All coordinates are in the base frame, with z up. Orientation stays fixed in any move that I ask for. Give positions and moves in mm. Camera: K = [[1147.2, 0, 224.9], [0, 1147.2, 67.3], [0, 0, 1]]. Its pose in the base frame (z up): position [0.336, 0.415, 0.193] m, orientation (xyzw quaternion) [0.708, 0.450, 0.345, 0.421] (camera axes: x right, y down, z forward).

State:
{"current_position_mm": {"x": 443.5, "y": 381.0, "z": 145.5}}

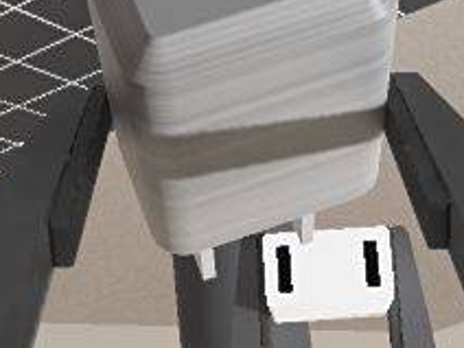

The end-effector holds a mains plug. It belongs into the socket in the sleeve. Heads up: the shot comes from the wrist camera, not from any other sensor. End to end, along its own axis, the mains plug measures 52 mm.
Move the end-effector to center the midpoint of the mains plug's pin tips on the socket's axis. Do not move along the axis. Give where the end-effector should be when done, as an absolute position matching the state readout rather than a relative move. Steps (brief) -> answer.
Now at {"x": 443.5, "y": 381.0, "z": 145.5}
Move by {"x": 2.7, "y": 9.4, "z": 0.4}
x: 443.5 + 2.7 = 446.2
y: 381.0 + 9.4 = 390.4
z: 145.5 + 0.4 = 145.9
=> {"x": 446.2, "y": 390.4, "z": 145.9}
